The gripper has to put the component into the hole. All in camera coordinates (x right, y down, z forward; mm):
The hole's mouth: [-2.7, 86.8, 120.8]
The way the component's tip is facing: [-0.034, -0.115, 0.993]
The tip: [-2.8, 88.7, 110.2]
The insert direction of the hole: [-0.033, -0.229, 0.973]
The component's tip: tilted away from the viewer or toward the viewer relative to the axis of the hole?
away
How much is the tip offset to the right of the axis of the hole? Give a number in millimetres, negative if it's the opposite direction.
0
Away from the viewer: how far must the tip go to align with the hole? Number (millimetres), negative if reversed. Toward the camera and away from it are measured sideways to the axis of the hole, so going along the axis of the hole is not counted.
1
